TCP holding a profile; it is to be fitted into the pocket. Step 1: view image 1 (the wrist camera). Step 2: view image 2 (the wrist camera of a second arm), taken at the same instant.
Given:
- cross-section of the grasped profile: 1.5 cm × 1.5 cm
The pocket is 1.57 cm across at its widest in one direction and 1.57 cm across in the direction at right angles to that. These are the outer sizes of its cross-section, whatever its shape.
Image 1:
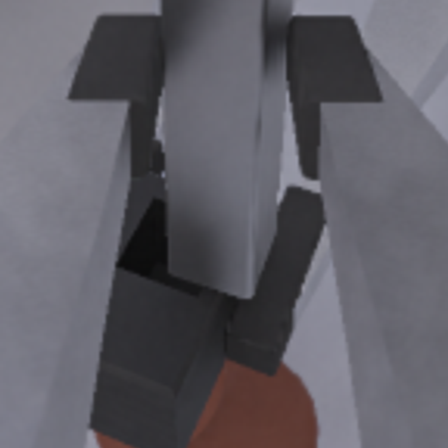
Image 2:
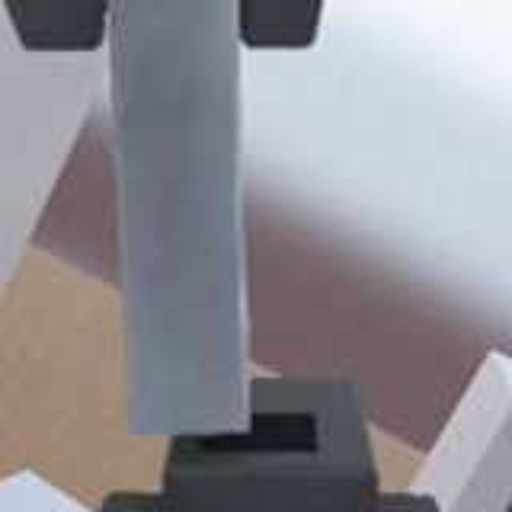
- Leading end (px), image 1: (223, 249)
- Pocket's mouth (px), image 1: (174, 245)
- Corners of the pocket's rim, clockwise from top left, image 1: (153, 197), (233, 225), (198, 297), (114, 266)
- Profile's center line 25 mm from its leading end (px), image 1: (225, 161)
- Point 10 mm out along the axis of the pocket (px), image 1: (173, 210)
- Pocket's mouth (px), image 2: (257, 431)
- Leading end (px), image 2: (190, 416)
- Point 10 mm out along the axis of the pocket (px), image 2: (257, 358)
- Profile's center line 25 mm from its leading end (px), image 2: (182, 223)
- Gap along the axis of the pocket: 0.0023 m
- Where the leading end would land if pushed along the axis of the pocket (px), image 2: (190, 433)
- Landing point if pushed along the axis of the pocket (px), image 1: (222, 257)
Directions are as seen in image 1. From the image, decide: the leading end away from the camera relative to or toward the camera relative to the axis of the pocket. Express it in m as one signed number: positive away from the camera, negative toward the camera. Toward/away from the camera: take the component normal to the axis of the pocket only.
-0.0028
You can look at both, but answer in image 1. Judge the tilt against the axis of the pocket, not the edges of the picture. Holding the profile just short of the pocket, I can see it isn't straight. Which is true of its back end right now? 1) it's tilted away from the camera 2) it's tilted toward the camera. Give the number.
2
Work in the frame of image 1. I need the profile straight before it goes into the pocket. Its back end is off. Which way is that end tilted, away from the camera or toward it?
Toward the camera.
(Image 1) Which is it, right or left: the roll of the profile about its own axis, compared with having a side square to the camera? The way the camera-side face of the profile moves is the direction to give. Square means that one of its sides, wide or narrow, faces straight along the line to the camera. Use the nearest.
Left
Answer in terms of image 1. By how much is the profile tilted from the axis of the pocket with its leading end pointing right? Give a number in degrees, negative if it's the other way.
-1
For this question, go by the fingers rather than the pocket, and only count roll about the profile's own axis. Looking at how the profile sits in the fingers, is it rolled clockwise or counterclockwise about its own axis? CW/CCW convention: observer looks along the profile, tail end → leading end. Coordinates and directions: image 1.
Clockwise
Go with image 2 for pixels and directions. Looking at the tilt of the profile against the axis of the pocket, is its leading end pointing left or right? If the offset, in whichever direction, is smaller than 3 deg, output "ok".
ok
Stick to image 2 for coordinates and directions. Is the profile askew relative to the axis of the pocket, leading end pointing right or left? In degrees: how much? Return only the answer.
1 deg right
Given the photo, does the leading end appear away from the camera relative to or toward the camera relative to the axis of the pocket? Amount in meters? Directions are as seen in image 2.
0.0006 m toward
